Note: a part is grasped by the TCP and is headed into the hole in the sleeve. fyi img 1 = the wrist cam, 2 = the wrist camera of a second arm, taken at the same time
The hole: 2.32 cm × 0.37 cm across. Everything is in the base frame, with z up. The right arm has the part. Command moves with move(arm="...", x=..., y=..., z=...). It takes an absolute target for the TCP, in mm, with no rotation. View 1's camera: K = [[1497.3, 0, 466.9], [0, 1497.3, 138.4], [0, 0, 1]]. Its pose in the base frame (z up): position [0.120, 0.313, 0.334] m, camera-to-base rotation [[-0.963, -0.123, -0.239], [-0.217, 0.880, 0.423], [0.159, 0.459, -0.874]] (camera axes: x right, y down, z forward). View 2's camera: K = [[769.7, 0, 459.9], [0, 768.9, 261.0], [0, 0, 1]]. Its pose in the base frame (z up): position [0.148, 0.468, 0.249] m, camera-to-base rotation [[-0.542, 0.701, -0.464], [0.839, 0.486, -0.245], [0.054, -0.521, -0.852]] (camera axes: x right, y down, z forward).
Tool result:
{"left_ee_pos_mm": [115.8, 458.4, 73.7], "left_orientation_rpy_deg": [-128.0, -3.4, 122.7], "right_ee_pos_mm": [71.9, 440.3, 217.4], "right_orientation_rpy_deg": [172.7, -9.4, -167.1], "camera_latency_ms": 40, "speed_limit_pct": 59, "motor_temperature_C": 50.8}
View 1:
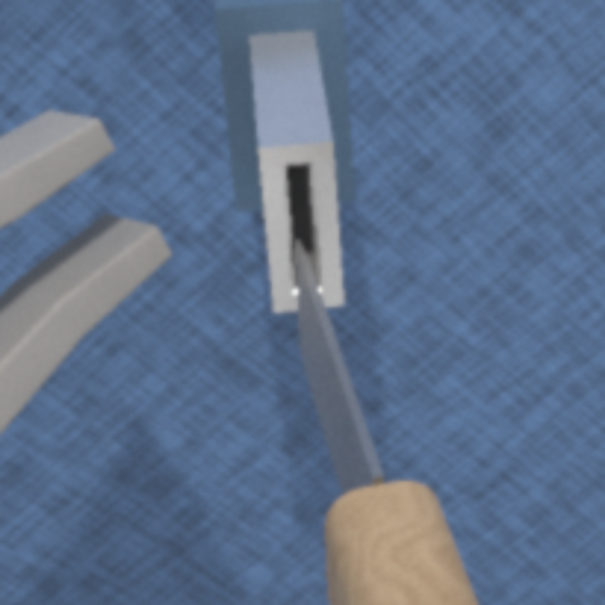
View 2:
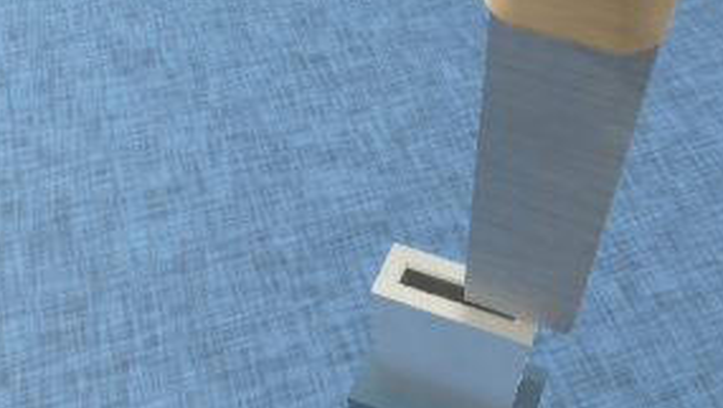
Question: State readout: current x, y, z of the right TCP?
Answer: [71.9, 440.3, 217.4]

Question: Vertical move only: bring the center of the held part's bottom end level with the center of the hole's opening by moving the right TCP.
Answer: move(arm="right", x=71.9, y=440.3, z=216.7)

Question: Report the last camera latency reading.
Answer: 40 ms
